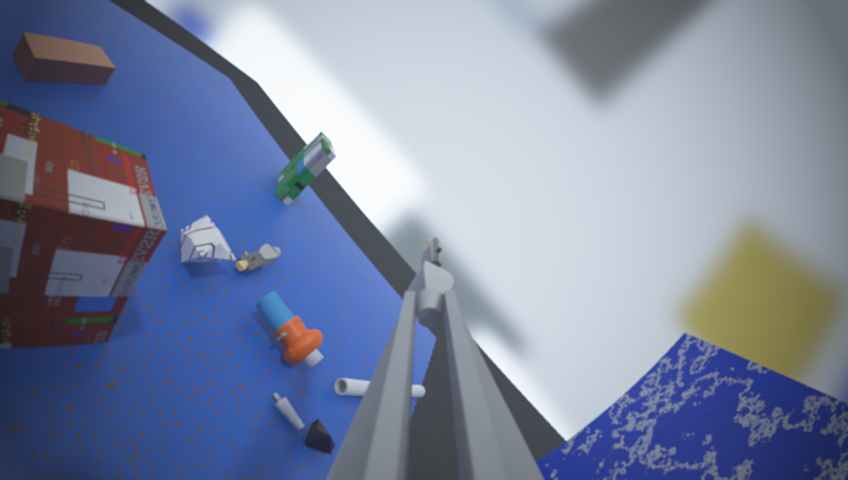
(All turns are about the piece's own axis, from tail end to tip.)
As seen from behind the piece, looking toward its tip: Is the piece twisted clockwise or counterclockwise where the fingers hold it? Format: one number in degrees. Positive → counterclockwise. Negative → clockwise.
-30

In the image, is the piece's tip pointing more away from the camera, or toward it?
Away
